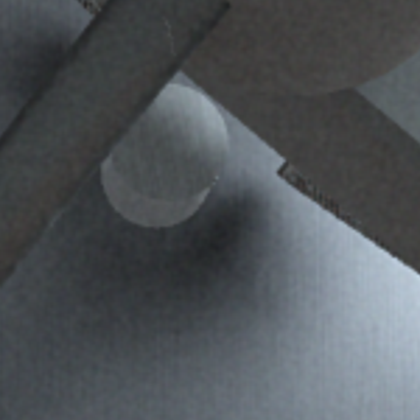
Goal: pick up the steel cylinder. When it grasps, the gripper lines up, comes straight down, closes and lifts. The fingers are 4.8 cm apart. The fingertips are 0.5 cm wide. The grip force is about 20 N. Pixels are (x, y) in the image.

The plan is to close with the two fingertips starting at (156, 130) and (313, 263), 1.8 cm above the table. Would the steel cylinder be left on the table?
Yes.
